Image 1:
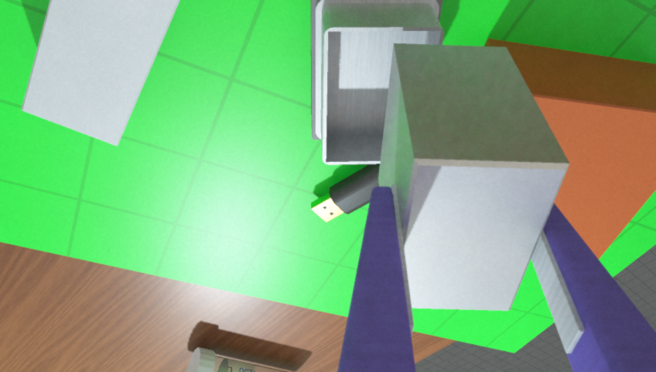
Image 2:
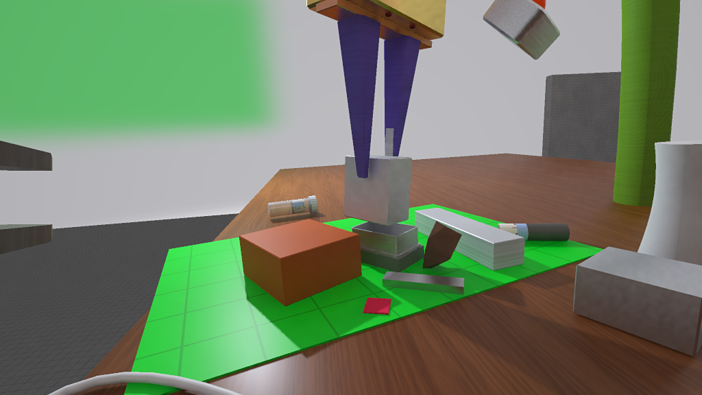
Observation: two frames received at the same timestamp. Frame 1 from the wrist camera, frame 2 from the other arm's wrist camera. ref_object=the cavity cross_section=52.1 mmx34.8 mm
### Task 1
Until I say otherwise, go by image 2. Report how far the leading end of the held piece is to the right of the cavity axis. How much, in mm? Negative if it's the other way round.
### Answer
-7.6
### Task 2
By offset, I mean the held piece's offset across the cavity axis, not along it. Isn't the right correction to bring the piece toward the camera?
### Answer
No
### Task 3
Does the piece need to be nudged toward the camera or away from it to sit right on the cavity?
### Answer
Away from it
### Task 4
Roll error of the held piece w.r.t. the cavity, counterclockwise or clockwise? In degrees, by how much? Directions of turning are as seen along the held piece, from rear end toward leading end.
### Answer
clockwise, 0.6 deg
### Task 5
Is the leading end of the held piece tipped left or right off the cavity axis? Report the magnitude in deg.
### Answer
left, 4.7 deg
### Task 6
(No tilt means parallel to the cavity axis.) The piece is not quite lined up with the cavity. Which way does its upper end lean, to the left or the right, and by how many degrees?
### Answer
To the right, 4.7°
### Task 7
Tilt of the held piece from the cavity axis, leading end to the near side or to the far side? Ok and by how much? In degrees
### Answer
near side, 1.4 deg
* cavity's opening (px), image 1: [377, 102]
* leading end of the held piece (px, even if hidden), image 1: [435, 116]
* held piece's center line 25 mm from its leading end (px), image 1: [448, 165]
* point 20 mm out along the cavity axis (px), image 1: [385, 139]
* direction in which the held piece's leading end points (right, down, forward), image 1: [0.01, -0.65, 0.76]
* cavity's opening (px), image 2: [384, 227]
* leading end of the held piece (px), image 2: [375, 218]
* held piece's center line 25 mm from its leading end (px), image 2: [376, 191]
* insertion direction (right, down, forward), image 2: [0.06, 0.98, 0.19]
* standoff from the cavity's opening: 13.2 mm
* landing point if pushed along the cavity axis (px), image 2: [376, 232]
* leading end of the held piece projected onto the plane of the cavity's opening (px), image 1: [427, 93]
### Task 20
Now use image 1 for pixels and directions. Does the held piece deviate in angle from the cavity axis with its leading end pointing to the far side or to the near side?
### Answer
far side
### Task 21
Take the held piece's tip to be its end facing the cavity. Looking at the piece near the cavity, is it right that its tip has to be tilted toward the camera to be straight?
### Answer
Yes
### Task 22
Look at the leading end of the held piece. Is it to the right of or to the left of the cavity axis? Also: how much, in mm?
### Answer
right, 16.8 mm
